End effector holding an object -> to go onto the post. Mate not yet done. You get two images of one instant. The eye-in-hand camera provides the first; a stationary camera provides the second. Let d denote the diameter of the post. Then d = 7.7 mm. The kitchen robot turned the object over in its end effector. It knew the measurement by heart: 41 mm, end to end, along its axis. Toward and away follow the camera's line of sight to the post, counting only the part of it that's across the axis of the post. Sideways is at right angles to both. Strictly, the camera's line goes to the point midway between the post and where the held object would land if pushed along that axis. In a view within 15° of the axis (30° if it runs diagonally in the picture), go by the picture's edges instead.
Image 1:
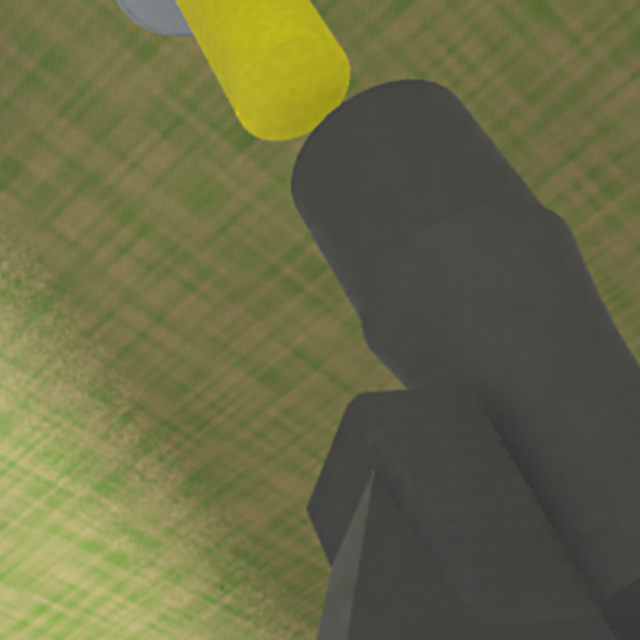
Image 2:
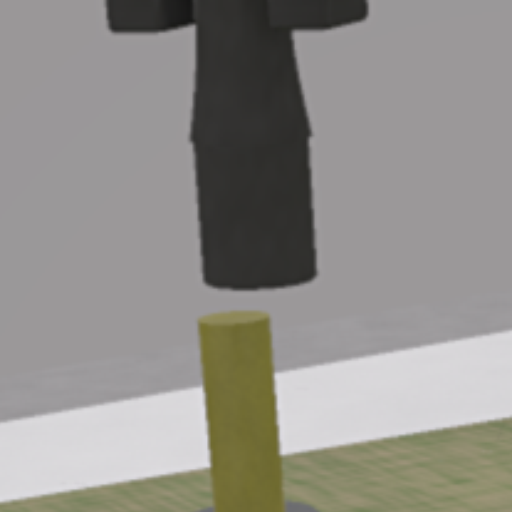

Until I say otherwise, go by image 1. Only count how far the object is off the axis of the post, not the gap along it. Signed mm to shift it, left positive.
2 mm

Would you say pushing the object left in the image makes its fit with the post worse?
No

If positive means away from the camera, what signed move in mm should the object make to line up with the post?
-5 mm
